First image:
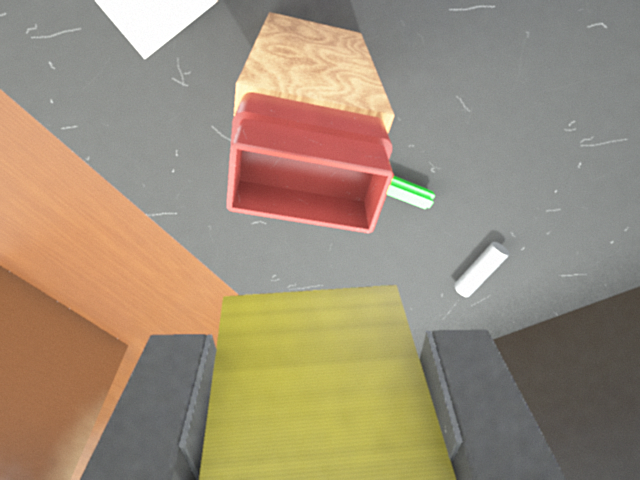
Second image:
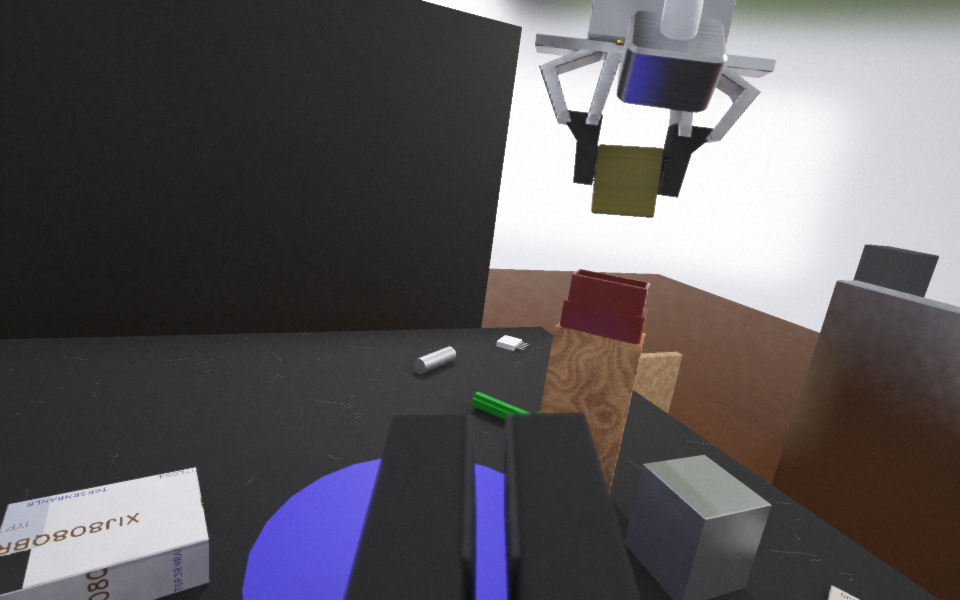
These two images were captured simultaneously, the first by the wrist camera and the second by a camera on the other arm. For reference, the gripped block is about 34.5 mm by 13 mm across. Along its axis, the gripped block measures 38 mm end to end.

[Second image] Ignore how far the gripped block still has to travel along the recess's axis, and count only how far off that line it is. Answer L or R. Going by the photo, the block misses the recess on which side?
L
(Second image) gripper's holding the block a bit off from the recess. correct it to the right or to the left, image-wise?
to the right
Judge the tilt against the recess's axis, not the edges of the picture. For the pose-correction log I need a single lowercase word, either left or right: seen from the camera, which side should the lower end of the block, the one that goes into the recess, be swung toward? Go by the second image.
left
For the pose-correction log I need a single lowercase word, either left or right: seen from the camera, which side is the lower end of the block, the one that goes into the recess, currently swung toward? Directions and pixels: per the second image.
right
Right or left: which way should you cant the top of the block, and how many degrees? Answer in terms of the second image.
Right, 4 degrees
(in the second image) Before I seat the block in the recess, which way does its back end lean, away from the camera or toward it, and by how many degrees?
Away from the camera, by 2 degrees.
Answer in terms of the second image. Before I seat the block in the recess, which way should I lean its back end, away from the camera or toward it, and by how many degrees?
Toward the camera, by 2 degrees.
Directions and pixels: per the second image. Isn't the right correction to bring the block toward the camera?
Yes
